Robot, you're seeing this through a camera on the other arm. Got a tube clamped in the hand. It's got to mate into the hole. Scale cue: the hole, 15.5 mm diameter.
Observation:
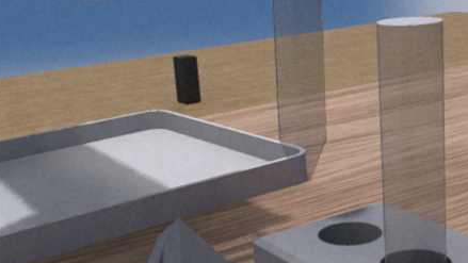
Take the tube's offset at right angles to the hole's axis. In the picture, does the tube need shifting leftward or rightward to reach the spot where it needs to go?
It needs shifting rightward.
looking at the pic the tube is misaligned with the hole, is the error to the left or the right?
to the left
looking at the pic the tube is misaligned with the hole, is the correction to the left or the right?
to the right
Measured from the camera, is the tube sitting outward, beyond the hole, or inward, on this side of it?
Outward
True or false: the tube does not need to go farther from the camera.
True
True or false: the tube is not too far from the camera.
False
